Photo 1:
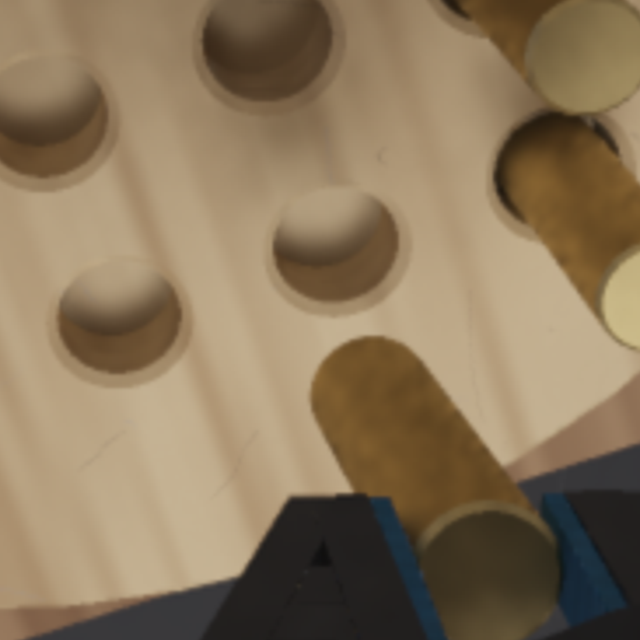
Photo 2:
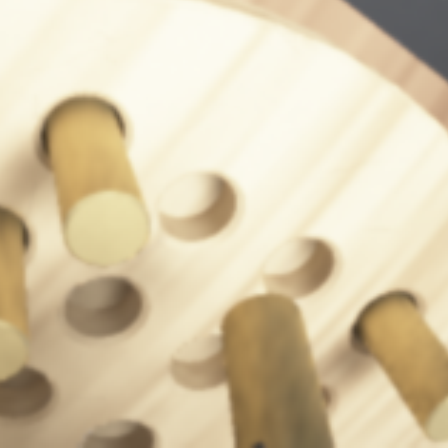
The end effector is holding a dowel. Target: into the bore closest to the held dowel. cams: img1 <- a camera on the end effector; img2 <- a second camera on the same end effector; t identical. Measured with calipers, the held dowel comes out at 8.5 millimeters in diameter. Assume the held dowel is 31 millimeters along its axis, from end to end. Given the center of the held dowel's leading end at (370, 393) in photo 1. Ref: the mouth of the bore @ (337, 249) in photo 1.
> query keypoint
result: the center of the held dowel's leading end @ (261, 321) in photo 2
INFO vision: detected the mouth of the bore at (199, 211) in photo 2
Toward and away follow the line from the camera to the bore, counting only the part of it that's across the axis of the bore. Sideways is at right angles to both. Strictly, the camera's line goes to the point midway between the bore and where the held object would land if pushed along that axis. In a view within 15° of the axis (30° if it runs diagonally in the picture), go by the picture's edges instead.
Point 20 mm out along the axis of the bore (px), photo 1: (389, 363)
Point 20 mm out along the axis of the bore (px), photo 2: (239, 297)
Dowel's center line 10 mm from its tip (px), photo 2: (273, 386)
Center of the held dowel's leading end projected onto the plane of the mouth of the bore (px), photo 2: (211, 219)
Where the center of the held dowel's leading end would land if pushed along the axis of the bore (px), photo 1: (312, 257)
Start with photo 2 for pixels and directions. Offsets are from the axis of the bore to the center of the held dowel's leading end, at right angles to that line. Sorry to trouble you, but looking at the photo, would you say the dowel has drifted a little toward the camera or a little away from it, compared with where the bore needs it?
away
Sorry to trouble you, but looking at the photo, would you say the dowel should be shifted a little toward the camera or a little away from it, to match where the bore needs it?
toward
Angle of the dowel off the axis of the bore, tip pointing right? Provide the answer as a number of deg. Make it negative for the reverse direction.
9
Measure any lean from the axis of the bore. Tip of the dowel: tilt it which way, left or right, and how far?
9° to the left
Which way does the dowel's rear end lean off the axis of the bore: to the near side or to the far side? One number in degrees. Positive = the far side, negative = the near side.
1
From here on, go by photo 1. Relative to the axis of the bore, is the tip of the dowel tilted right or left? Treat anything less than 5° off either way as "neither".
neither
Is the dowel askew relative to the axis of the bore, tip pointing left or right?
Left
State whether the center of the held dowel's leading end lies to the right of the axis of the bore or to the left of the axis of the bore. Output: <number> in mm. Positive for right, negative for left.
-2
